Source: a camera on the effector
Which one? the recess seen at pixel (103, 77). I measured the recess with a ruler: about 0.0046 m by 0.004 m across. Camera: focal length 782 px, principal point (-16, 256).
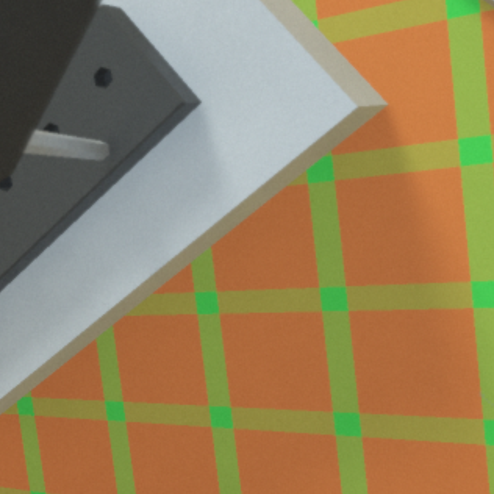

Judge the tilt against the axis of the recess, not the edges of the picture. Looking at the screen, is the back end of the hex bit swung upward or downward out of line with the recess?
upward

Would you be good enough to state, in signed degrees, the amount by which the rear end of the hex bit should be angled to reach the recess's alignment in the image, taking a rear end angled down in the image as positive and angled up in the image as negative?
+6°

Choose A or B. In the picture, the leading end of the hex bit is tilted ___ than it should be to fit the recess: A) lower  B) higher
A

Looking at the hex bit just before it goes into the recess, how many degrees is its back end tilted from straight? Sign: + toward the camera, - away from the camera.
+8°

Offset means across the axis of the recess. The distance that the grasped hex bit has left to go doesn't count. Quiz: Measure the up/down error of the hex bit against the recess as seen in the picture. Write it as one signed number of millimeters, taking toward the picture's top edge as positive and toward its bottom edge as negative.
-15 mm

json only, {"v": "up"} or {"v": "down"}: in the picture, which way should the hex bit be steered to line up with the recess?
{"v": "up"}

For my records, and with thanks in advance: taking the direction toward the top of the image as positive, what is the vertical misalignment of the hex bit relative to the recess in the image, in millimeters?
-15 mm
